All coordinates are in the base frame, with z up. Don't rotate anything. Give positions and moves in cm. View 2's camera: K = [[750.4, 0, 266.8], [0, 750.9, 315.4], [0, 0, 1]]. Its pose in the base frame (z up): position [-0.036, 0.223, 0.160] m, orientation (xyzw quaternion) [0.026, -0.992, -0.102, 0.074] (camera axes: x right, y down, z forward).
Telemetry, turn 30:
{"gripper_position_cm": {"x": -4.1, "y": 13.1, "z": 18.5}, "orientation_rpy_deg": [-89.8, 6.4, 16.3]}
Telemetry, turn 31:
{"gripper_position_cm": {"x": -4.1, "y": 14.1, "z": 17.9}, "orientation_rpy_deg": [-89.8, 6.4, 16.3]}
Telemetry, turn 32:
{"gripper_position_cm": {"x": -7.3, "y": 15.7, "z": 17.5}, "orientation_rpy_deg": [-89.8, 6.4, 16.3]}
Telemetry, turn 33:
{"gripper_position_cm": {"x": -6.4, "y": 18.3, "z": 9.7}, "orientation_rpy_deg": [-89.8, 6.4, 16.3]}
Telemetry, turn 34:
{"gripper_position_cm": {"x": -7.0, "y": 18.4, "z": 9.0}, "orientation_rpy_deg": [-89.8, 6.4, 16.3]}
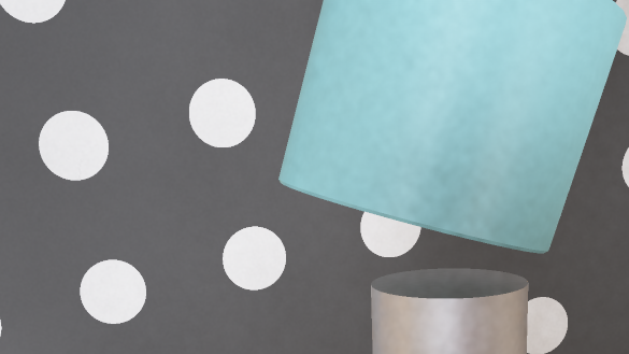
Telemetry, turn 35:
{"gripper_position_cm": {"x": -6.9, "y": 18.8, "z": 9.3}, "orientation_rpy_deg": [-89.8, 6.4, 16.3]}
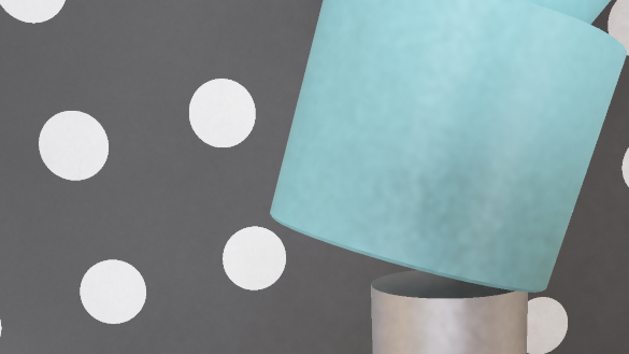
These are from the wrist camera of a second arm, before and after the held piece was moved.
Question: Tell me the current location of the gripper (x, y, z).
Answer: {"x": -6.9, "y": 18.8, "z": 9.3}
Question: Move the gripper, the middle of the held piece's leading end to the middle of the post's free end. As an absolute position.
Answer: {"x": -7.6, "y": 19.2, "z": 8.8}
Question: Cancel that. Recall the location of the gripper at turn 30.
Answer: {"x": -4.1, "y": 13.1, "z": 18.5}
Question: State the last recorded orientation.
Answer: [-89.8, 6.4, 16.3]
